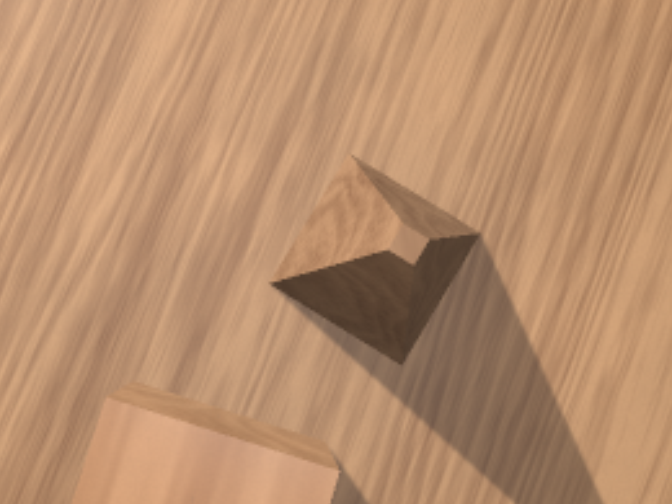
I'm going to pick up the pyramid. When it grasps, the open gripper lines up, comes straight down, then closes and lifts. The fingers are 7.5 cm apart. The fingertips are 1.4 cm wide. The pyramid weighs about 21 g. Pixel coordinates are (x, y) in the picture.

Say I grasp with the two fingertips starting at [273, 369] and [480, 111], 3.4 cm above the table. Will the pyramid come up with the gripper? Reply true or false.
true
